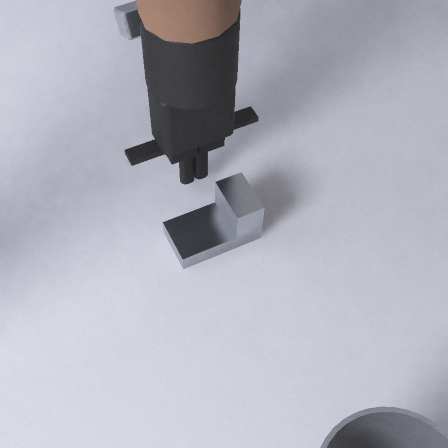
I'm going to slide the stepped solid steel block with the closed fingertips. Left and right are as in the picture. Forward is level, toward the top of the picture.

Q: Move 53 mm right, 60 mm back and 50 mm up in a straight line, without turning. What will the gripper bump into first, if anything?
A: The stepped solid steel block
